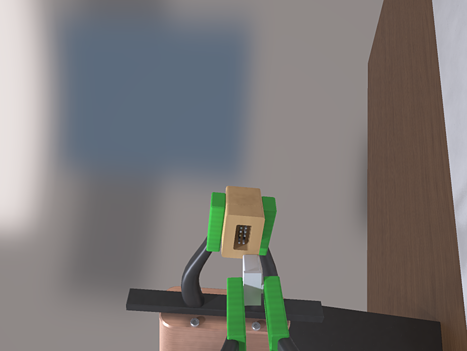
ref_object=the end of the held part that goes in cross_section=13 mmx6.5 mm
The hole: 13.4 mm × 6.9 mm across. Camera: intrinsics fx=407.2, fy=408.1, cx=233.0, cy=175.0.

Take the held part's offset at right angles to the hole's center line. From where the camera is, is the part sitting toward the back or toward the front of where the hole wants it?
back

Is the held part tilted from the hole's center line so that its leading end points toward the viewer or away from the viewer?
away

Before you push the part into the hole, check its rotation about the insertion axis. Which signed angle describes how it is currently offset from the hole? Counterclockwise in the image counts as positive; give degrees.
+6°

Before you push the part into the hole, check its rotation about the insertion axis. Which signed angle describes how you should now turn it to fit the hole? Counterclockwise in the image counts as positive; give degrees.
-6°
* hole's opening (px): [242, 237]
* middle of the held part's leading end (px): [250, 267]
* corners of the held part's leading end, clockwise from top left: [243, 254], [257, 254], [257, 280], [242, 281]
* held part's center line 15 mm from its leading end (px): [252, 285]
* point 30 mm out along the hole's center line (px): [245, 288]
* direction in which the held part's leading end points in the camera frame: [-0.01, -0.26, 0.96]
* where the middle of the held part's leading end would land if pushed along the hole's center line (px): [250, 264]
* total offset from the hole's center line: 15.5 mm
